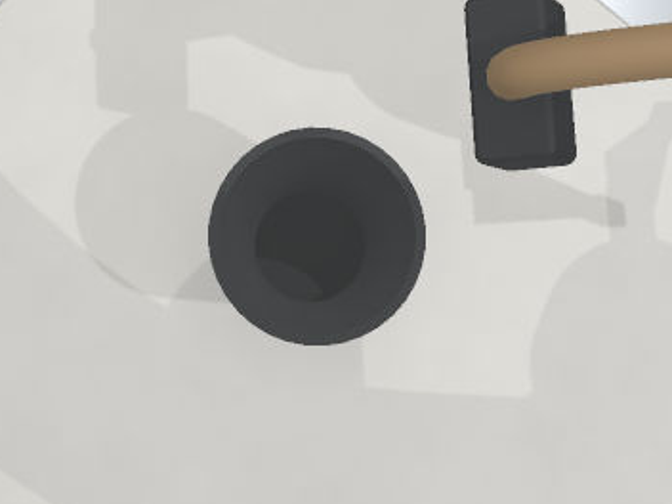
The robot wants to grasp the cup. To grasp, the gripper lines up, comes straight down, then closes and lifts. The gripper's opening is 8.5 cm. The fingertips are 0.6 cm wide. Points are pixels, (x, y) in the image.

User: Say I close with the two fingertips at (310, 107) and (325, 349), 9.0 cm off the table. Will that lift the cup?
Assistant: Yes
